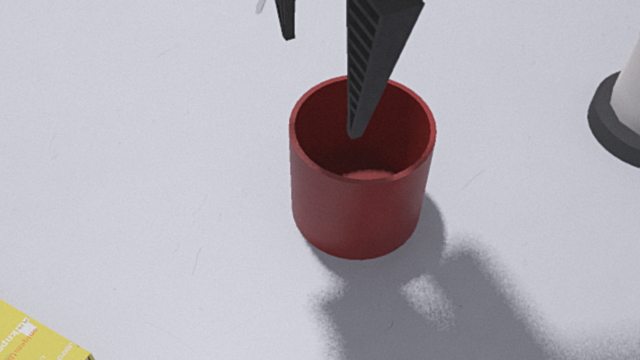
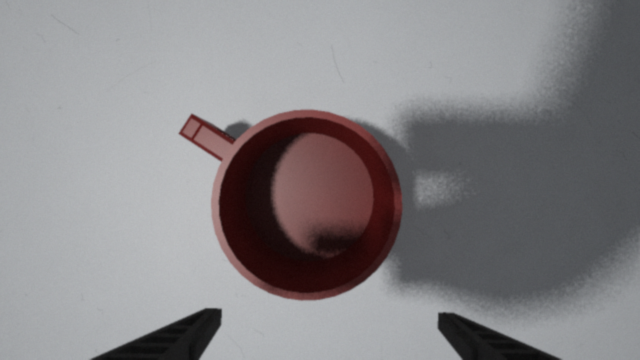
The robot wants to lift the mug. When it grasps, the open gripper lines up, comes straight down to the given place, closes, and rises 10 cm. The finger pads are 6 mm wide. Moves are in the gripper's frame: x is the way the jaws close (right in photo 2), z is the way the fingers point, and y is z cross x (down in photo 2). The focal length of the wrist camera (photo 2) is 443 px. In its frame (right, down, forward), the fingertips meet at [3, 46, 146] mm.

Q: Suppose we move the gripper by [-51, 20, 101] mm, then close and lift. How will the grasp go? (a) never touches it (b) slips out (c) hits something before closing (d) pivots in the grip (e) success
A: a

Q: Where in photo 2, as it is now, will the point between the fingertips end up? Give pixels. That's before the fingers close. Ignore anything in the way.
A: [232, 294]

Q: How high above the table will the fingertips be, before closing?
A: 37 mm

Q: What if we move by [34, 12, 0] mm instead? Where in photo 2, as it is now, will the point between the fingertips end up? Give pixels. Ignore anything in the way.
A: [432, 357]

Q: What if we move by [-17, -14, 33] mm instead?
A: [286, 257]
